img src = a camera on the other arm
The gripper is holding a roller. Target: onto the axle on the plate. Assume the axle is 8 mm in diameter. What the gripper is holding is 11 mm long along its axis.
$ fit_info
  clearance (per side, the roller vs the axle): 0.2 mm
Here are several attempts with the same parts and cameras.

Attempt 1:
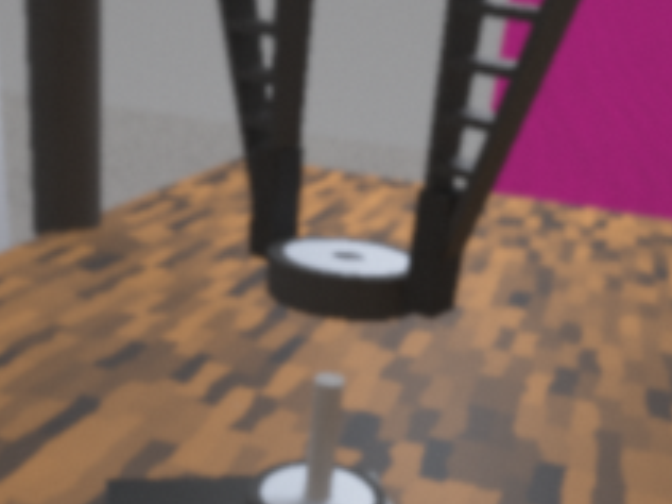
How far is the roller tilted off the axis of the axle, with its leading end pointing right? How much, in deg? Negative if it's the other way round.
0
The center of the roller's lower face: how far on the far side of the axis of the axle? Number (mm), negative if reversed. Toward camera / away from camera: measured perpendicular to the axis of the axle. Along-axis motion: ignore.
-0.1
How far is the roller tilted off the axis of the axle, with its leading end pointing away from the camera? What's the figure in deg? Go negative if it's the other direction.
-2
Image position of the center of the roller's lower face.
(344, 297)
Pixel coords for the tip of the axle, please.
(329, 379)
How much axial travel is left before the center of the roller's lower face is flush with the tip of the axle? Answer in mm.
23.1 mm

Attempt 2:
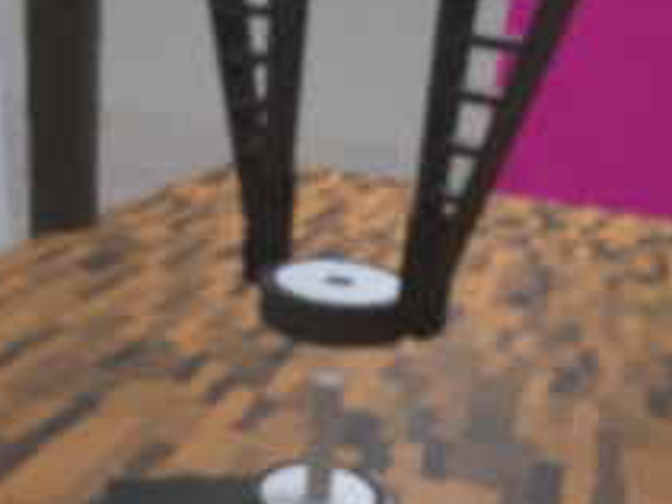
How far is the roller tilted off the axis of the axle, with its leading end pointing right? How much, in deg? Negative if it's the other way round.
0
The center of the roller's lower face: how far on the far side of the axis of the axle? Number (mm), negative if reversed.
0.0
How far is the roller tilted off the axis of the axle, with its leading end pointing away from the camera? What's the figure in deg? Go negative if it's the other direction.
0
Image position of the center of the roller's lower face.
(335, 321)
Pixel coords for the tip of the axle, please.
(329, 379)
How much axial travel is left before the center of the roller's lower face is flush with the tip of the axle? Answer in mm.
16.5 mm

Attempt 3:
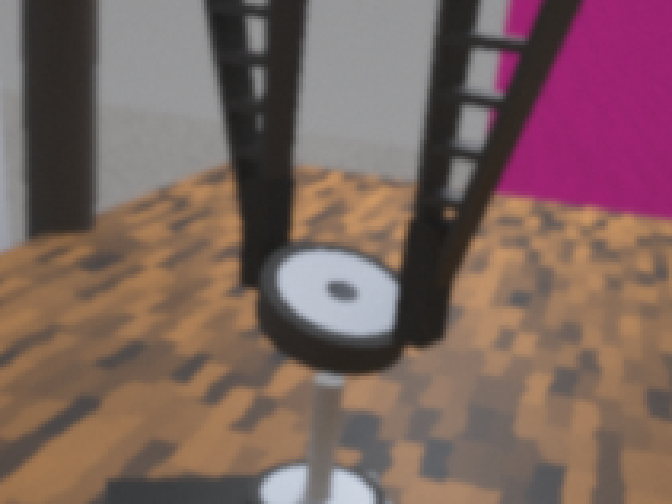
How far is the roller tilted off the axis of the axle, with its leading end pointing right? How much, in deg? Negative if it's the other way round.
-10
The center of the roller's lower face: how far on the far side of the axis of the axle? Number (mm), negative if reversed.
-3.9
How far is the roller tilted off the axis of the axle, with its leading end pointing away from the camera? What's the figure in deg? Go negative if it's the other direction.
+18
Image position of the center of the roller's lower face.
(331, 324)
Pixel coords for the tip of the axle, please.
(329, 379)
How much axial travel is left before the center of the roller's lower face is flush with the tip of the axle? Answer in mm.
17.0 mm

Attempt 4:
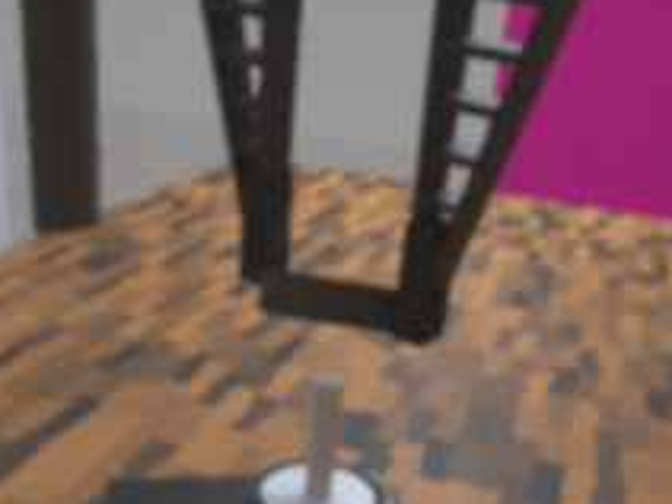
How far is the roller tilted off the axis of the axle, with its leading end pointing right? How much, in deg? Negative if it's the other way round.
-3
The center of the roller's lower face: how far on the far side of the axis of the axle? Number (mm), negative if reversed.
-1.7
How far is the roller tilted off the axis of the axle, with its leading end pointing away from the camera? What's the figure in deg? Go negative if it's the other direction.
-19
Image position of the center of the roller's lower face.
(333, 323)
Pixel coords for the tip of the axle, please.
(329, 379)
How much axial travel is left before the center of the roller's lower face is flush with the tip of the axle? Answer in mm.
16.6 mm

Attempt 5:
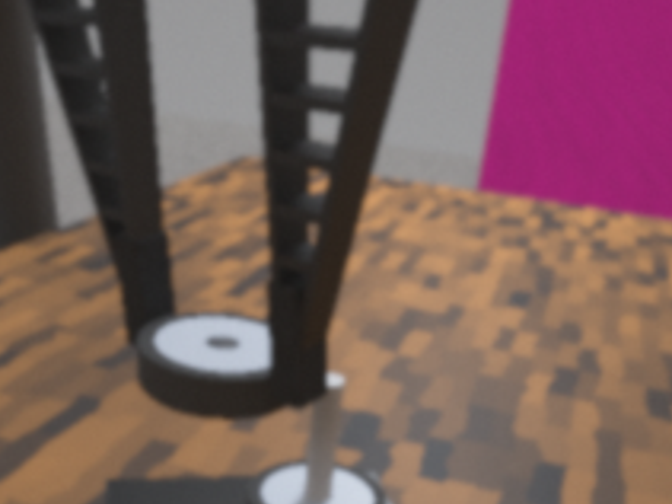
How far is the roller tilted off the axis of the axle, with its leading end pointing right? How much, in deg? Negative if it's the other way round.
-1
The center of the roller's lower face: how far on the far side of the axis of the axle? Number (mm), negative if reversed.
-17.0
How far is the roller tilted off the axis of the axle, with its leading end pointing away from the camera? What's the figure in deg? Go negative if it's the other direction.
+1
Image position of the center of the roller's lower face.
(220, 383)
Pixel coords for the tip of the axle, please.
(329, 379)
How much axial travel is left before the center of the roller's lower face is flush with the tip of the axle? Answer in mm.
4.3 mm

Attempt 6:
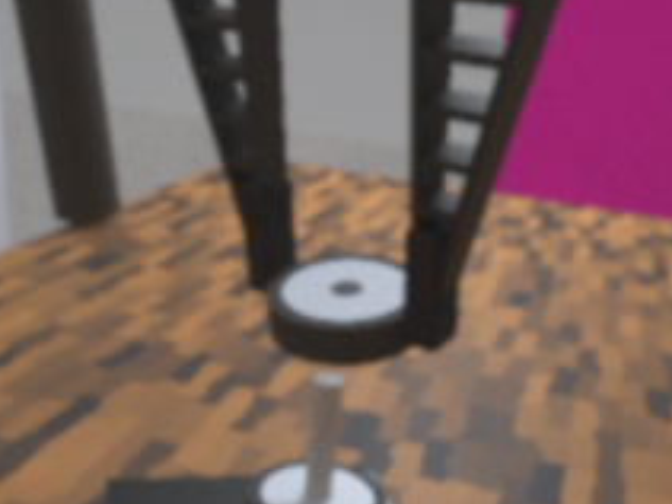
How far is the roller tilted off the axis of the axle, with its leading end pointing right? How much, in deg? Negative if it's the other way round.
+7
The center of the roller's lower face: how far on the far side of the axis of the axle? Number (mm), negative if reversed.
-3.1
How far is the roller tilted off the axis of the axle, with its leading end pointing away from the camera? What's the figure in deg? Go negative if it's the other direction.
+9
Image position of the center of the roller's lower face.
(347, 326)
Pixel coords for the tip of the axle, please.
(329, 379)
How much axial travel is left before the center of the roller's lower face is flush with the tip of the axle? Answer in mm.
16.5 mm

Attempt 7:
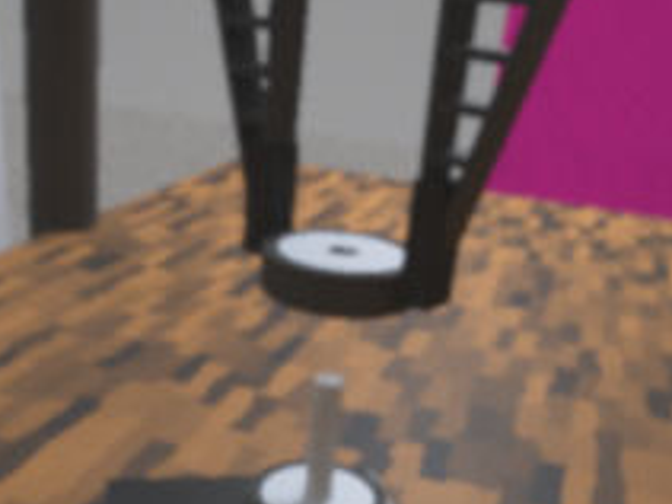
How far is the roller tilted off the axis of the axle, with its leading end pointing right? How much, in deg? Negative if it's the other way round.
0
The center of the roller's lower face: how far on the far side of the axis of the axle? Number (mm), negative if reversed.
-1.5
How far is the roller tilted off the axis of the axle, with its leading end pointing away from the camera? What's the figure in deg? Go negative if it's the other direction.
0
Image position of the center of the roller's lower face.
(339, 292)
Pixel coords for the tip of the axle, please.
(329, 379)
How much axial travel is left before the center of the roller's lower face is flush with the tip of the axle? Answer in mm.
24.7 mm
